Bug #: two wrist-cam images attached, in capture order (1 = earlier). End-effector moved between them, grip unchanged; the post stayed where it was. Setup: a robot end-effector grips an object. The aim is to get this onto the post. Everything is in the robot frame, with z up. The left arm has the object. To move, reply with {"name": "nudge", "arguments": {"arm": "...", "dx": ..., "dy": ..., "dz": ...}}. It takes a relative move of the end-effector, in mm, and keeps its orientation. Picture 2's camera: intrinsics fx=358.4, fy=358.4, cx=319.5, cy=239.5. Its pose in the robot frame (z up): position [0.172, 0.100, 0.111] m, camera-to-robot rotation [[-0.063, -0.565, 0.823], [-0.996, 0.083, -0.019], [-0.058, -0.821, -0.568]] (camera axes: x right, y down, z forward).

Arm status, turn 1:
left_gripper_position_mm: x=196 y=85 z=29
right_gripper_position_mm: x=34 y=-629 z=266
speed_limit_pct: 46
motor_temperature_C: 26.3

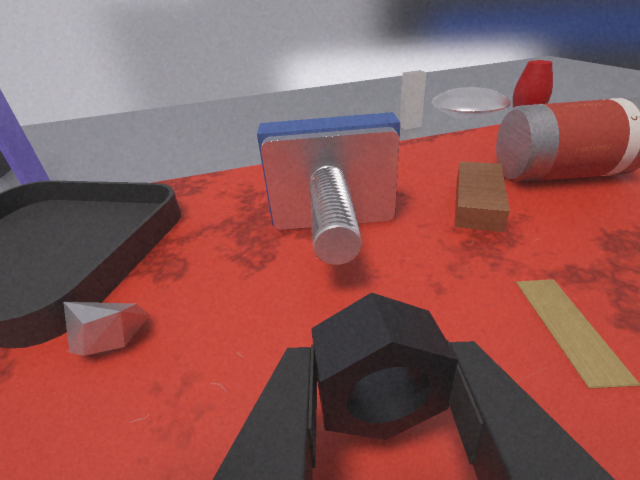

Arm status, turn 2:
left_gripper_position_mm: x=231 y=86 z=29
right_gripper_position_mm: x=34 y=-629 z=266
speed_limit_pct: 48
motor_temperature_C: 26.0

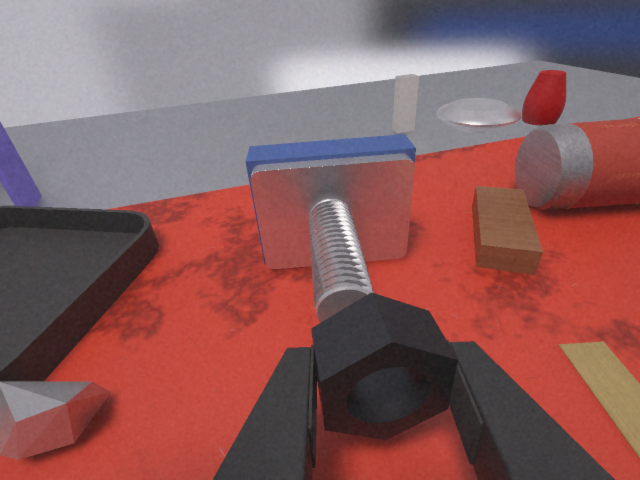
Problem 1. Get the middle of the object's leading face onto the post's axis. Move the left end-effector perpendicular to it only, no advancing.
{"name": "nudge", "arguments": {"arm": "left", "dx": 0, "dy": 5, "dz": -1}}
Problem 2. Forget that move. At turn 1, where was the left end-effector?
x=196 y=85 z=29
